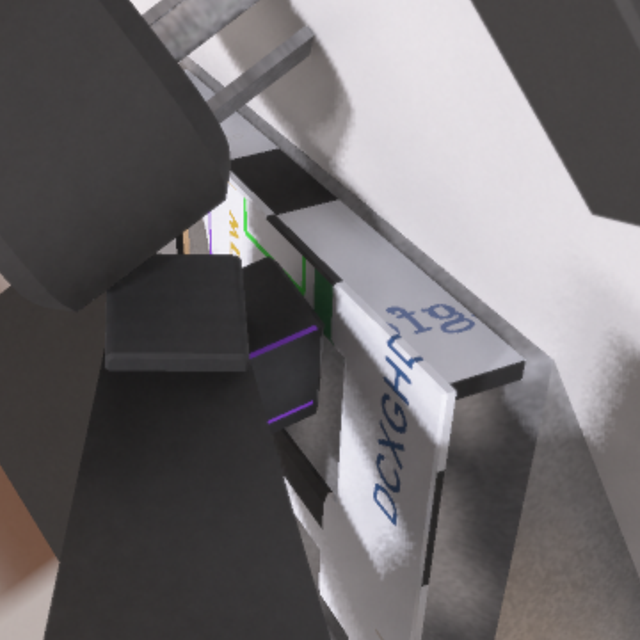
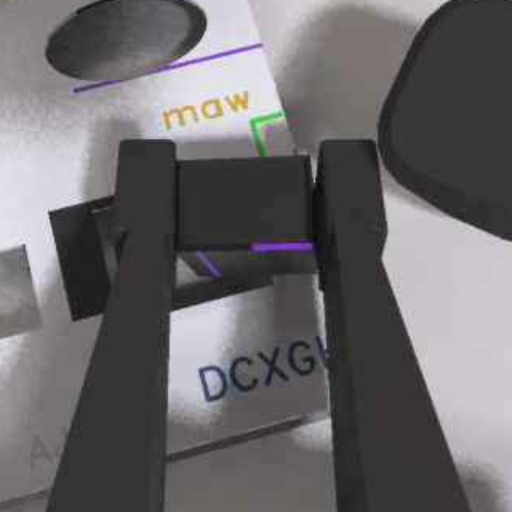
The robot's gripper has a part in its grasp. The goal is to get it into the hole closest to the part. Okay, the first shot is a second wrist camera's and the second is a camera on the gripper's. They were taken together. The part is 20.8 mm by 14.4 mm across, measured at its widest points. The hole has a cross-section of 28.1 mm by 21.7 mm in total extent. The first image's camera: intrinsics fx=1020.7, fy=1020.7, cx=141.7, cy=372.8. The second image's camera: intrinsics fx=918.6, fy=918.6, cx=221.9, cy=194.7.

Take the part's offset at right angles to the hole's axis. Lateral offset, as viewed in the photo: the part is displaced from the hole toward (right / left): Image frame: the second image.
Right
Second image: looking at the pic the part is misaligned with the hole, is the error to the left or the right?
to the right
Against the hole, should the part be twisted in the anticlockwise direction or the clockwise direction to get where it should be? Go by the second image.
anticlockwise
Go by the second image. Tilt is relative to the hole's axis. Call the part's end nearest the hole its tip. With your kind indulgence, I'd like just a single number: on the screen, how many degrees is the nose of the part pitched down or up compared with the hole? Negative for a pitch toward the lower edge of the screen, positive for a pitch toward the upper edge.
+4°
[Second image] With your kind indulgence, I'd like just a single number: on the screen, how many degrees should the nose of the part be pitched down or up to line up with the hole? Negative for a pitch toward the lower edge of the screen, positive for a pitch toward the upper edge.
-4°
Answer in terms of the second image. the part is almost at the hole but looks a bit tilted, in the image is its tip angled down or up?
its tip is angled up.
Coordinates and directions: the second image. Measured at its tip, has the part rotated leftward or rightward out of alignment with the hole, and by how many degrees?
Rightward, 7°
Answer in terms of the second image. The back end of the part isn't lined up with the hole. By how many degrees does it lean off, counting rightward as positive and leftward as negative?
-7°
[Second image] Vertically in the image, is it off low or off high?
High
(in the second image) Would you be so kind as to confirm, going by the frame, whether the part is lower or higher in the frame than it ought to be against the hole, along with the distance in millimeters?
Higher, 1 mm
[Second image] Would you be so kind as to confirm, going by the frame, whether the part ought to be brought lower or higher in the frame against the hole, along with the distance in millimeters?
Lower, 1 mm
